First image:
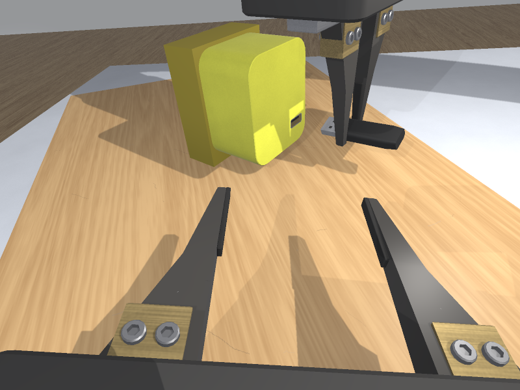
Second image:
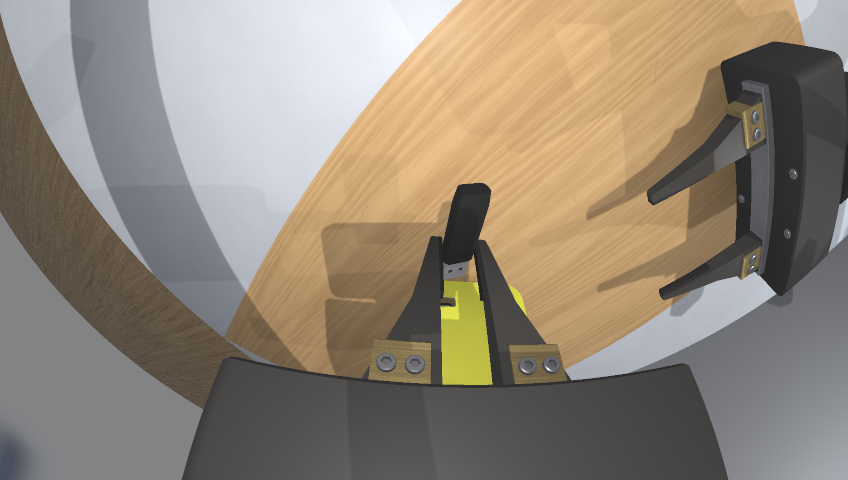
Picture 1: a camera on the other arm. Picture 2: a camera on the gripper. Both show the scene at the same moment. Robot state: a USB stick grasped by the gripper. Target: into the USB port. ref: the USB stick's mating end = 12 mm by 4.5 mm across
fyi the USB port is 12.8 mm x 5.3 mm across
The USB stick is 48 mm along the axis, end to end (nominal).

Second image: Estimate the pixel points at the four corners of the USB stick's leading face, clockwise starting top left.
(437,273), (460,268), (464,275), (441,280)
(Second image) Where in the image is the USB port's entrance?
(442,301)
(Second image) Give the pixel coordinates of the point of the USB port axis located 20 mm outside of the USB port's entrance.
(447,275)
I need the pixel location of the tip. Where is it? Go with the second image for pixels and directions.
(451,274)
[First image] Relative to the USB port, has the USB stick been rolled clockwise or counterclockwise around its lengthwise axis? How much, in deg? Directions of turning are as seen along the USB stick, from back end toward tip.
counterclockwise, 21°
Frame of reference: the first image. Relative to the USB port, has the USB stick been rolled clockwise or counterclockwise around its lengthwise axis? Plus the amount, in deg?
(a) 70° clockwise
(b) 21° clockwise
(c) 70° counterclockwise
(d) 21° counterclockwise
d
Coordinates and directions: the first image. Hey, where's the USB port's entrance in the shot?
(296,120)
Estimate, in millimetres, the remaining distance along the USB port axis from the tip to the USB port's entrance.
23 mm
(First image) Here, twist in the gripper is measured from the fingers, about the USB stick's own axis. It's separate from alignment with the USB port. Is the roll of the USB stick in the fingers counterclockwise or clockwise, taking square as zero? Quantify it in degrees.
counterclockwise, 21°
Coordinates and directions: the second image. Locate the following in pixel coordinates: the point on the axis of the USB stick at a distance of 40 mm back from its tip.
(469,206)
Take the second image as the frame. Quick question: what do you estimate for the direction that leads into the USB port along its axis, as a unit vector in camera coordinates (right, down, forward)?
[-0.08, 0.78, 0.63]
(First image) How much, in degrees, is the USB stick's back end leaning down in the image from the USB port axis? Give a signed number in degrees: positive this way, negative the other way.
-3
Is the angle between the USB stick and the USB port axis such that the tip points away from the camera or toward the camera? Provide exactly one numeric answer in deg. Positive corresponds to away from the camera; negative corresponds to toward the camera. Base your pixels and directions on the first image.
4
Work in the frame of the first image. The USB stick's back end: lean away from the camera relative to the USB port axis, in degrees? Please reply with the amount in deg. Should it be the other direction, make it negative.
-4
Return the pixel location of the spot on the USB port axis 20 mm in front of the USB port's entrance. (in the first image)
(321,127)
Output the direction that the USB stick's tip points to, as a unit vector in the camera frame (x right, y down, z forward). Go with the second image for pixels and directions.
[-0.12, 0.72, 0.69]
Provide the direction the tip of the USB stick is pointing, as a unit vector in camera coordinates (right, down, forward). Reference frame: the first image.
[-0.76, -0.28, 0.59]
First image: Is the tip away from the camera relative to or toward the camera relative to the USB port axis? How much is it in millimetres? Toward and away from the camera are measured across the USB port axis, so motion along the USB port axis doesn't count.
toward, 2 mm
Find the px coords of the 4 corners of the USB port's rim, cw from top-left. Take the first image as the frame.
(290,120), (301,113), (301,120), (291,127)
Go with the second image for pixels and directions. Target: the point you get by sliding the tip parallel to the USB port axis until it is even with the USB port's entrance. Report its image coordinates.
(445,305)
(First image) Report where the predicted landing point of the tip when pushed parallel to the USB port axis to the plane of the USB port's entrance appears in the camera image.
(295,117)
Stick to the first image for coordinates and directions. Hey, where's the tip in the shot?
(325,125)
